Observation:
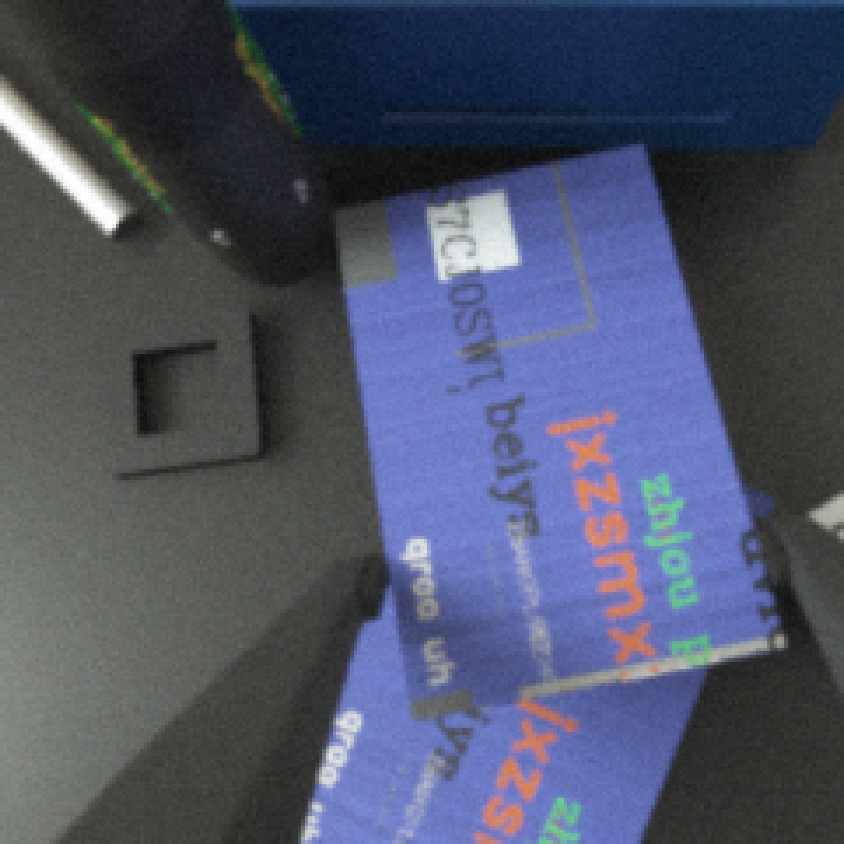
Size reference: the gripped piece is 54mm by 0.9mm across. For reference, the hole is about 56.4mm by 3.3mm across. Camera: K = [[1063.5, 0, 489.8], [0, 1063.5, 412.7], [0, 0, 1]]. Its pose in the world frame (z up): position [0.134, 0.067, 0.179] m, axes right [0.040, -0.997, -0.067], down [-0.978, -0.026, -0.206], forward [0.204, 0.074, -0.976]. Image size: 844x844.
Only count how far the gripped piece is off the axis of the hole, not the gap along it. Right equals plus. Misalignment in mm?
-10.1 mm

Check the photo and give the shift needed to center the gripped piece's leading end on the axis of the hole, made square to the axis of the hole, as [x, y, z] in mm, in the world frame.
[0.0, -10.6, 6.9]

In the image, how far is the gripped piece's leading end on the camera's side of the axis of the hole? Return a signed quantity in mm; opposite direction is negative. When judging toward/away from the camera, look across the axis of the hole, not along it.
-7.5

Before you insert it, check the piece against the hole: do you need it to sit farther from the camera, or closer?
Closer

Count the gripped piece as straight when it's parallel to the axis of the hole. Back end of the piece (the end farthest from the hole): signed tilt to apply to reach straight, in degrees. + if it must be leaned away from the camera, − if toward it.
9°

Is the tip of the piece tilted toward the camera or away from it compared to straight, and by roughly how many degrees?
Away from the camera, 9°

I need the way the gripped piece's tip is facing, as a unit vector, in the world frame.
[0.96, 0.23, -0.14]

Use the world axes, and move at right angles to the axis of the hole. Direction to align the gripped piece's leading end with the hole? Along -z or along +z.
+z

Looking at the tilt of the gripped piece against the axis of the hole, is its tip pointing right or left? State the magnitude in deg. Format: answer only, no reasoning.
13 deg left

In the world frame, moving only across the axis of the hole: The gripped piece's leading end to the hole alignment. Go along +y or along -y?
-y

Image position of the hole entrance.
x=550, y=114

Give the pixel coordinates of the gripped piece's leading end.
x=487, y=177

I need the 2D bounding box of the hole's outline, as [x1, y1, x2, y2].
[379, 108, 724, 119]

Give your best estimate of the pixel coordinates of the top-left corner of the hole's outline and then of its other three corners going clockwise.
x=379, y=108, x=724, y=110, x=721, y=119, x=383, y=117

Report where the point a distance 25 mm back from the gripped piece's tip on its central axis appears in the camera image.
x=515, y=307

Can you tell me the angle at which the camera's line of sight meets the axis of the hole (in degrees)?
62

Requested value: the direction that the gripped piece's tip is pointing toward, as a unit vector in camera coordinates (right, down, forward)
[-0.18, -0.92, 0.35]

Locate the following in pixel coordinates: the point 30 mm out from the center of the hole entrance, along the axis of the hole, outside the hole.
x=544, y=287

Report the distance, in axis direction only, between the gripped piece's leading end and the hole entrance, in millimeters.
8.3

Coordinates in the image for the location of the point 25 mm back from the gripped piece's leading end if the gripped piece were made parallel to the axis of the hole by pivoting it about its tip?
x=481, y=318

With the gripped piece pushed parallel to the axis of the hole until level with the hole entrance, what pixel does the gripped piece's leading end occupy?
x=489, y=132
